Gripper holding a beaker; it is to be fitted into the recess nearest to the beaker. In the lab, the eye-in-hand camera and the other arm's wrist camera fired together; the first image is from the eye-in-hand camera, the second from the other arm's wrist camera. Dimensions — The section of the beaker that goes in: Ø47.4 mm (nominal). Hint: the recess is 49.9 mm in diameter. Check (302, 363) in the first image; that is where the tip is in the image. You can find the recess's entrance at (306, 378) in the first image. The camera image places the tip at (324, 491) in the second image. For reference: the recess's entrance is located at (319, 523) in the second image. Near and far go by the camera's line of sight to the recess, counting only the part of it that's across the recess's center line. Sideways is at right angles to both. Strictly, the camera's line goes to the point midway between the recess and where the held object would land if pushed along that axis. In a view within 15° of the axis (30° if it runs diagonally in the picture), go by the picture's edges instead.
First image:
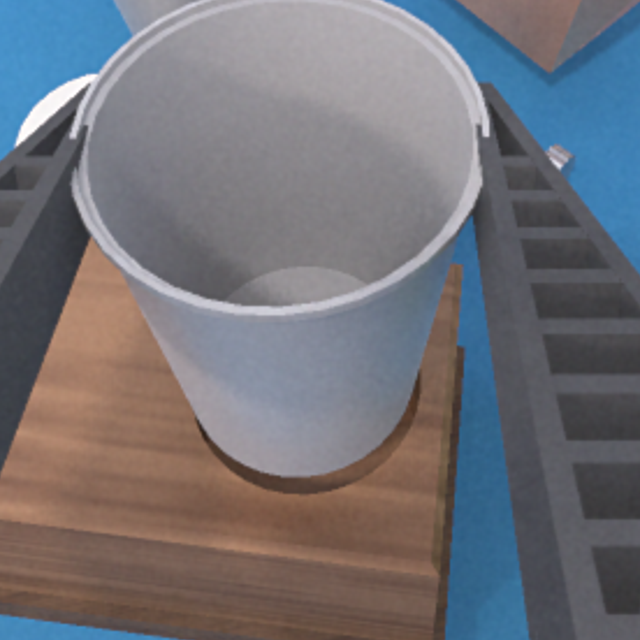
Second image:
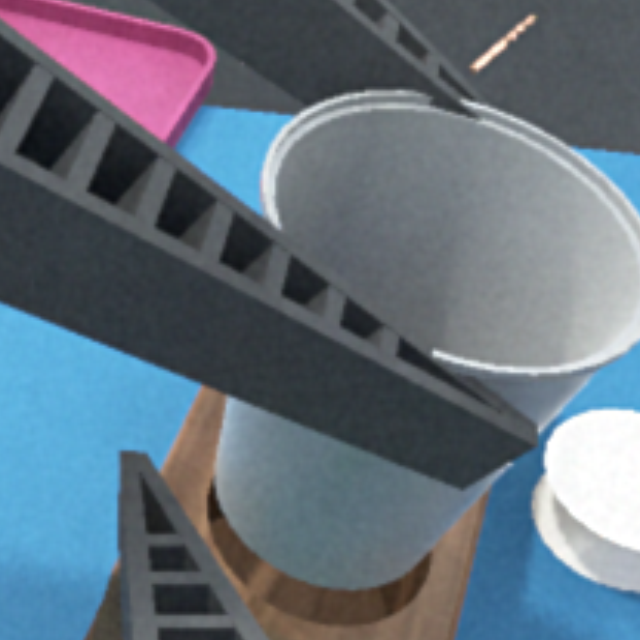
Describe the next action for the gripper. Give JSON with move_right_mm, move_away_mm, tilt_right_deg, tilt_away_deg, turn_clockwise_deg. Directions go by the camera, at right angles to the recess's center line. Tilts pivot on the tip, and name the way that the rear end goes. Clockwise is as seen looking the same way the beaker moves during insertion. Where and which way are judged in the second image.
{"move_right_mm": 2.1, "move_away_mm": 0.1, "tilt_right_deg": 0, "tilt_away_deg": 0, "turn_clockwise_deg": 0}
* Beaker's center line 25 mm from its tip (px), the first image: (296, 300)
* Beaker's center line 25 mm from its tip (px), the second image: (361, 417)
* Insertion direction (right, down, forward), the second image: [-0.14, 0.66, 0.74]
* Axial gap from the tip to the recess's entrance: 11 mm
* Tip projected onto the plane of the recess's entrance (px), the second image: (310, 519)
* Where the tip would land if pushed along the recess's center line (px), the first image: (304, 387)
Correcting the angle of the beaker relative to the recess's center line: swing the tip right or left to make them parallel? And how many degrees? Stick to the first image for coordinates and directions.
0°
